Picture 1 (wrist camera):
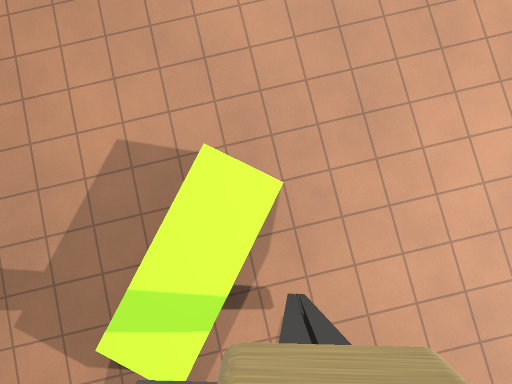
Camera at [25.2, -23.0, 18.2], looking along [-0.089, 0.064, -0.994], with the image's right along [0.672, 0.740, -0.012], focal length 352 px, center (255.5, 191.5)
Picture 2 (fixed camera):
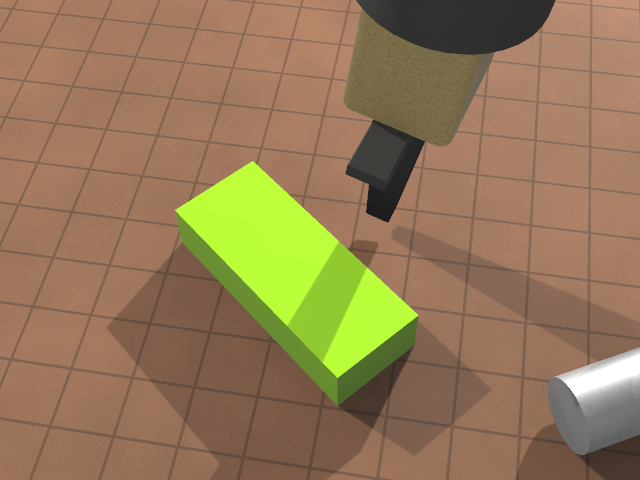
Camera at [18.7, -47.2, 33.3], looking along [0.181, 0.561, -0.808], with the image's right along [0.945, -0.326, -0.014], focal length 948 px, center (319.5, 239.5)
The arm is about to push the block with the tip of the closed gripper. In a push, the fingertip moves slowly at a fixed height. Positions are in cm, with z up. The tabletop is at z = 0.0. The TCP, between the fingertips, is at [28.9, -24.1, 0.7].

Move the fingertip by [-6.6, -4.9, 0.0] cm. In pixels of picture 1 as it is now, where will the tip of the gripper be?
[131, 270]

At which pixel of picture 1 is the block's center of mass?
[196, 262]

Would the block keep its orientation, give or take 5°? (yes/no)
no

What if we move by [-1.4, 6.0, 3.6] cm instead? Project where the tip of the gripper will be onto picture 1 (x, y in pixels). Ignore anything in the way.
[392, 191]

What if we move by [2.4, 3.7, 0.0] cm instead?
[385, 288]

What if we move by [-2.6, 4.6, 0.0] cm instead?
[327, 199]
